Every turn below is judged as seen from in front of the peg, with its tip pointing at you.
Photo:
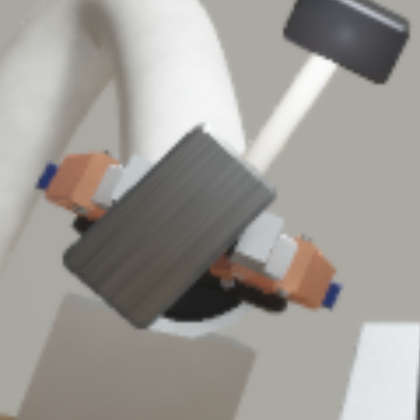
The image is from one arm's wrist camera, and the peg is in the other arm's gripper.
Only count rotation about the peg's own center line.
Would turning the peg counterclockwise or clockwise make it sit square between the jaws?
counterclockwise
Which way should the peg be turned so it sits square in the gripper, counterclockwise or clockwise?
counterclockwise
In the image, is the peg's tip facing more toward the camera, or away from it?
toward
